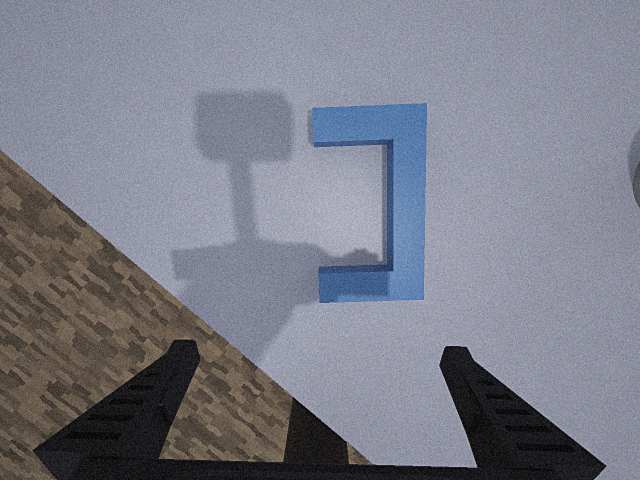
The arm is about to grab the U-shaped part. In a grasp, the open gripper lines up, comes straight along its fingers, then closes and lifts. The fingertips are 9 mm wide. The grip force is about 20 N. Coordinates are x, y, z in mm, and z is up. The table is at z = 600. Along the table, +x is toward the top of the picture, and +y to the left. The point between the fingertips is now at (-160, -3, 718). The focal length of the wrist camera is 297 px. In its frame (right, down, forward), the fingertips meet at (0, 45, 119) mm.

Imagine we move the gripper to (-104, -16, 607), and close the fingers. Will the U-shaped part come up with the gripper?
No

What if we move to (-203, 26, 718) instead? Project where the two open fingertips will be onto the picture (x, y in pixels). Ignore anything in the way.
(136, 444) and (365, 450)

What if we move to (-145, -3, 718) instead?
(196, 315) and (443, 321)
